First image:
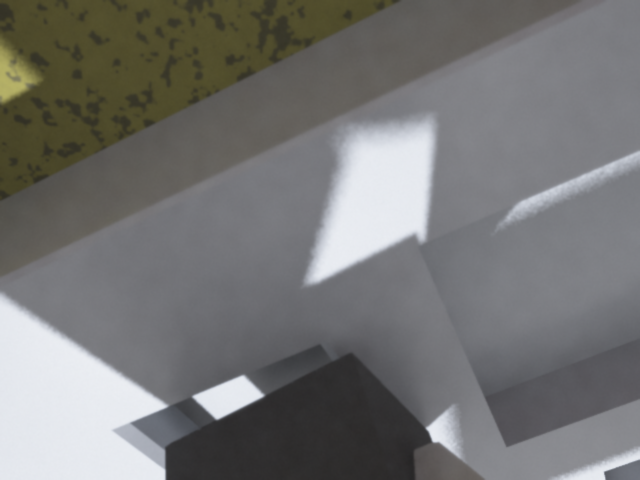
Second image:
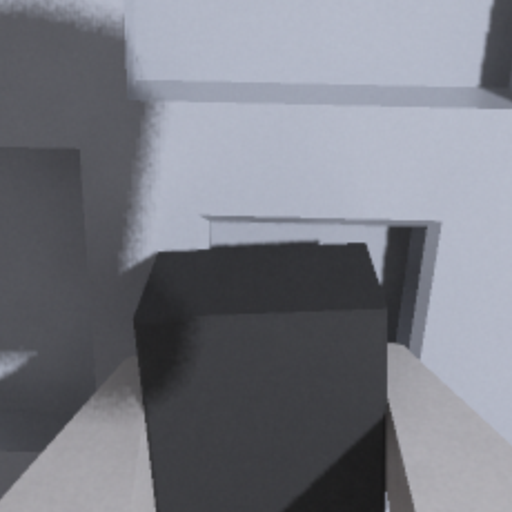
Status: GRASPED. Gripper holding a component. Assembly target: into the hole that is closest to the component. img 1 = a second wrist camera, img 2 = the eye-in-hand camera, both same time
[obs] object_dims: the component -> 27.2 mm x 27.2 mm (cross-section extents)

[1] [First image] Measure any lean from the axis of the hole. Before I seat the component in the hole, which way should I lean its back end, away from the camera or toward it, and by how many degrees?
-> Toward the camera, by 5 degrees.
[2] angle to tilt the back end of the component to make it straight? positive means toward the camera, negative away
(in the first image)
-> +5°
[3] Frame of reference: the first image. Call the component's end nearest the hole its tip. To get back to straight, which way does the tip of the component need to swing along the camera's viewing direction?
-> Away from the camera
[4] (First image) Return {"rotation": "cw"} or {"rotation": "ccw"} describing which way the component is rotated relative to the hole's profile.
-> {"rotation": "ccw"}
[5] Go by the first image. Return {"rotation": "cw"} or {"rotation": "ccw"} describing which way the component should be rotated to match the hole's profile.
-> {"rotation": "cw"}
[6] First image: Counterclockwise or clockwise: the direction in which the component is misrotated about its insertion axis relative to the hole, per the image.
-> counterclockwise
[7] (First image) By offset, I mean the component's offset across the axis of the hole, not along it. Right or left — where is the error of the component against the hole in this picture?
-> Right
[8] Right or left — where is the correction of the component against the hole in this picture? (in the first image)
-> Left
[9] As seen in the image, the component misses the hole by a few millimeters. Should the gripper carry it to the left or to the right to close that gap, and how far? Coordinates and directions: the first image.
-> To the left, 5.2 mm
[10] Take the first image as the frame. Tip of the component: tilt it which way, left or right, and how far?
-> 4° to the right
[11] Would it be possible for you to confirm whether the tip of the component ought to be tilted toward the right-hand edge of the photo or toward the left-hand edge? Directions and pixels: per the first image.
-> It ought to be tilted toward the right-hand edge.
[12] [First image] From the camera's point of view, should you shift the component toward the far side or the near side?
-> The far side
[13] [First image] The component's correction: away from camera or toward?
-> Away from the camera.
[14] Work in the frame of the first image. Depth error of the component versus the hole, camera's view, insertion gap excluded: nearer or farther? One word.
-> nearer
